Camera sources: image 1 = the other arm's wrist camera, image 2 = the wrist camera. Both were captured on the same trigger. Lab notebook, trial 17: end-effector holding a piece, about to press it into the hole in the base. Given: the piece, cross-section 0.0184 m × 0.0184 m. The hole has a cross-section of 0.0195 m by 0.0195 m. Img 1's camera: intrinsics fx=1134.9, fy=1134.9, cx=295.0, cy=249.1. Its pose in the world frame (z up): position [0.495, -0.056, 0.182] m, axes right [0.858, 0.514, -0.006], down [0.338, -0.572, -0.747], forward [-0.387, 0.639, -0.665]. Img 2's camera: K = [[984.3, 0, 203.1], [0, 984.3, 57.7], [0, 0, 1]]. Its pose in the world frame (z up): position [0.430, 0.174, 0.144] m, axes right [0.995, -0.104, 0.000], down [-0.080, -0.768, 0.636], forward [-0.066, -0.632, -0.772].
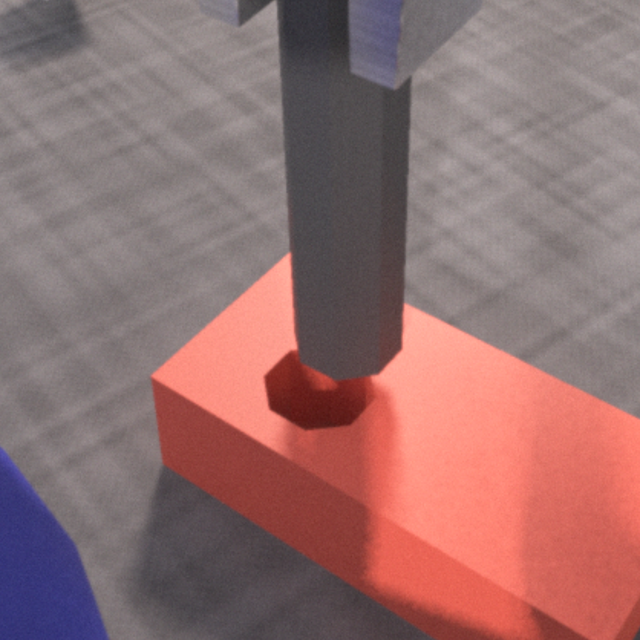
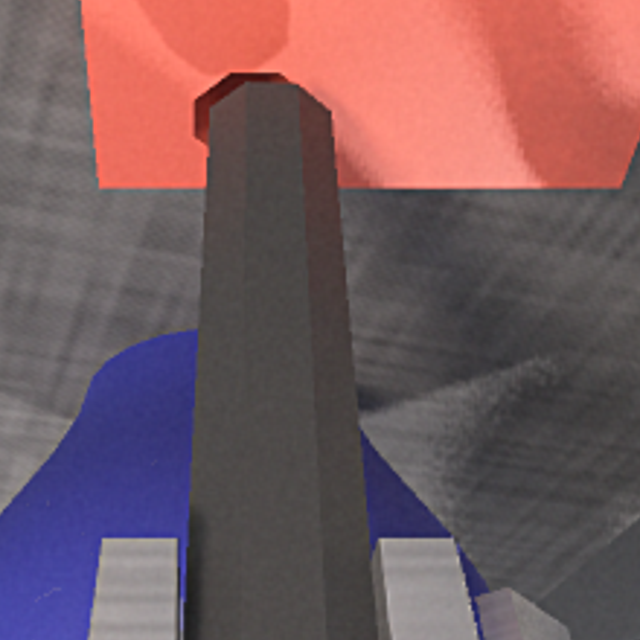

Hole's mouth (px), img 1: [319, 386]
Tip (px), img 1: [347, 340]
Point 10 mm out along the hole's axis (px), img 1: [319, 348]
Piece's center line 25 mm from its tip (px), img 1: [346, 233]
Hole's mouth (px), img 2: [253, 118]
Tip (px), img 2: [269, 128]
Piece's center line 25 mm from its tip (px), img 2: [271, 256]
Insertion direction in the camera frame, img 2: [0.00, -0.64, 0.77]
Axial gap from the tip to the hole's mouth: 8.3 mm
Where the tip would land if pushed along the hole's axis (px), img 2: [266, 92]
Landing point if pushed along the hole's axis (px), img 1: [346, 372]
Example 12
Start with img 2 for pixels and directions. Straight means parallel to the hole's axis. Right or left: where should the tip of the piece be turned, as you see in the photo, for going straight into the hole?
left
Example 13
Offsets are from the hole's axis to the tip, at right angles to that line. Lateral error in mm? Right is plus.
2.5 mm
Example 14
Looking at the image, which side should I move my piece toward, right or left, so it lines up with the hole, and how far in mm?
Left, 2.5 mm
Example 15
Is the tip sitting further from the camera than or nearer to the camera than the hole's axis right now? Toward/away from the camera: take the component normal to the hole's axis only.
Nearer
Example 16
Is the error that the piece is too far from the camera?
No
